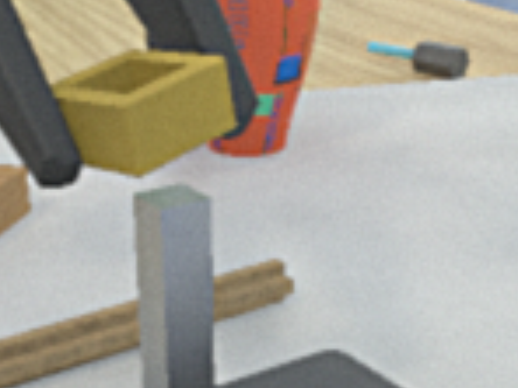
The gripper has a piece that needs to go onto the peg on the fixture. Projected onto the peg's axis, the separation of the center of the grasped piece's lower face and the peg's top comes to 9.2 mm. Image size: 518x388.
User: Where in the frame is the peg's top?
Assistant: (171, 195)

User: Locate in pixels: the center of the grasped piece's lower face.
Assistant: (142, 143)

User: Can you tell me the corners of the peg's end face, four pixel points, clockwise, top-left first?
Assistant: (132, 193), (182, 182), (211, 198), (160, 210)

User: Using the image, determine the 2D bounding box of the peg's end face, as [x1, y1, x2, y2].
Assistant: [132, 182, 211, 210]

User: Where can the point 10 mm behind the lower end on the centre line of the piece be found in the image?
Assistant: (130, 86)

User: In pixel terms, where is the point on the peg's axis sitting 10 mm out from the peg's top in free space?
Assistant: (169, 140)

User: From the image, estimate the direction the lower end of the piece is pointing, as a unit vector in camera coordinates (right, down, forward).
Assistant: [0.17, 0.87, 0.46]

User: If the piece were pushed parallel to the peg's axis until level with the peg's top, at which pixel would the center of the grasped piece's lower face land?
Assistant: (144, 193)

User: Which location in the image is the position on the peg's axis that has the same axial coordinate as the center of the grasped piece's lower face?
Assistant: (170, 144)

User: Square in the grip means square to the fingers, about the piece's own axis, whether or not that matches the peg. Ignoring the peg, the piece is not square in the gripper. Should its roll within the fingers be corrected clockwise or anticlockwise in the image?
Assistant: Clockwise

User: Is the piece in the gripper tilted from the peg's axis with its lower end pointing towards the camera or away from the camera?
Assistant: Away

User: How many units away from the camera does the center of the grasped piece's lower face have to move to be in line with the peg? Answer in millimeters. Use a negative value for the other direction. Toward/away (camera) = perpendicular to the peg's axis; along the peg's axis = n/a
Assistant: -1.6

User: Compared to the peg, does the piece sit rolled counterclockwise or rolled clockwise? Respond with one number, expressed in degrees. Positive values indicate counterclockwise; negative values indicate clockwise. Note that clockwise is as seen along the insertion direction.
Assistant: +15.1

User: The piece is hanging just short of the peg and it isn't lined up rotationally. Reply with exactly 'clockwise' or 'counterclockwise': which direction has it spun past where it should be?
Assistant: counterclockwise

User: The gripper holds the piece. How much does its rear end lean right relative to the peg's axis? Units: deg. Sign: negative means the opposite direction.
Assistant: -9.0
